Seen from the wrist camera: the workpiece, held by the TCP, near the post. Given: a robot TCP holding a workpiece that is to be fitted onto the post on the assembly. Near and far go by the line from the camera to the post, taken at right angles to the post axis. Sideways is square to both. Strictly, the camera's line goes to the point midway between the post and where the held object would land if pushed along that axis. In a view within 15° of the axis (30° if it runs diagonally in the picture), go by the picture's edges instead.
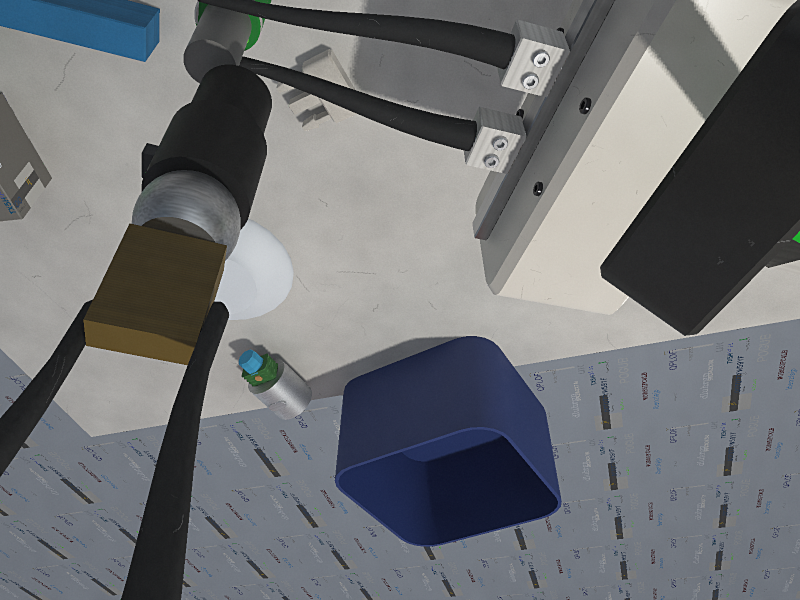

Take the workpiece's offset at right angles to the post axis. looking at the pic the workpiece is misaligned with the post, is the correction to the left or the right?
to the left
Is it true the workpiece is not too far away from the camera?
No
